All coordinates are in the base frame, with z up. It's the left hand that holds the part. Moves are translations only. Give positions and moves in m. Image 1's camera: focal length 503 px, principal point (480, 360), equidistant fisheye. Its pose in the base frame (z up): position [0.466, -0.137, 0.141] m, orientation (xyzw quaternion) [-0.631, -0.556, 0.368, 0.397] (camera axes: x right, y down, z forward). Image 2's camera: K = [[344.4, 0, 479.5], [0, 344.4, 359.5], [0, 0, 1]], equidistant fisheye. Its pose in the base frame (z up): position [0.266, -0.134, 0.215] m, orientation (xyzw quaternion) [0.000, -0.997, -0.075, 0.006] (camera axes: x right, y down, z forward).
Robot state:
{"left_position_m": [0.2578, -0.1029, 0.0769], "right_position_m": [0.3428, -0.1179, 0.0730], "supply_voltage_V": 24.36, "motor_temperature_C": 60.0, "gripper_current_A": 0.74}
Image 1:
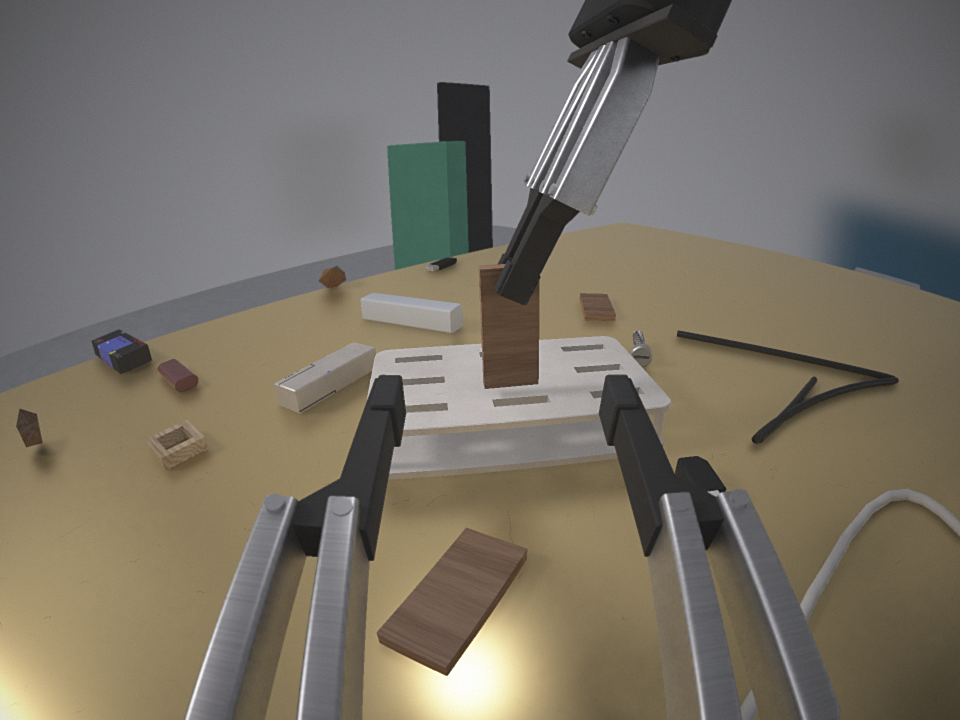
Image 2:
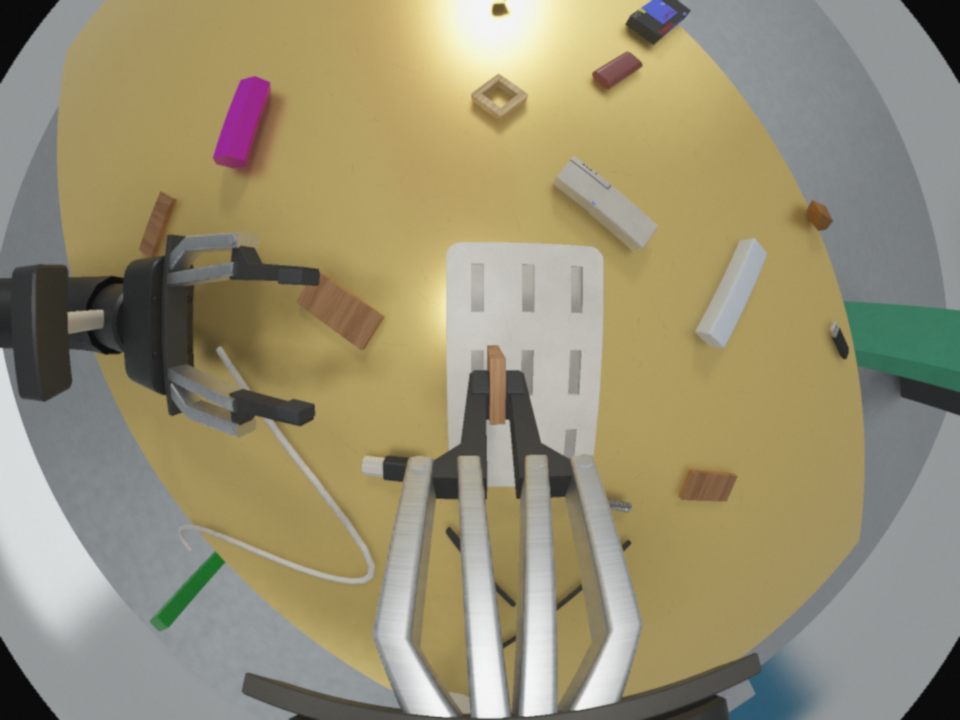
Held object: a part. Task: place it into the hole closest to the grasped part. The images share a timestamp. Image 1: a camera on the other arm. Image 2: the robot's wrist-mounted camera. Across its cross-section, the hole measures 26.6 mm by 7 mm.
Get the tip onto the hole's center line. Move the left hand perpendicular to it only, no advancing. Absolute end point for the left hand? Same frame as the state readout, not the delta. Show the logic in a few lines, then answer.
Now at [0.2578, -0.1029, 0.0769]
Move by [0.0081, 0.0037, 0.0000]
x: 0.2578 + 0.0081 = 0.2659
y: -0.1029 + 0.0037 = -0.0992
z: 0.0769 + 0.0000 = 0.0769
So: [0.2659, -0.0992, 0.0769]
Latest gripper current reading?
0.74 A
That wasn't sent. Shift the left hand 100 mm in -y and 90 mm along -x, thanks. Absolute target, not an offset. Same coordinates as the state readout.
[0.1678, -0.2029, 0.0769]
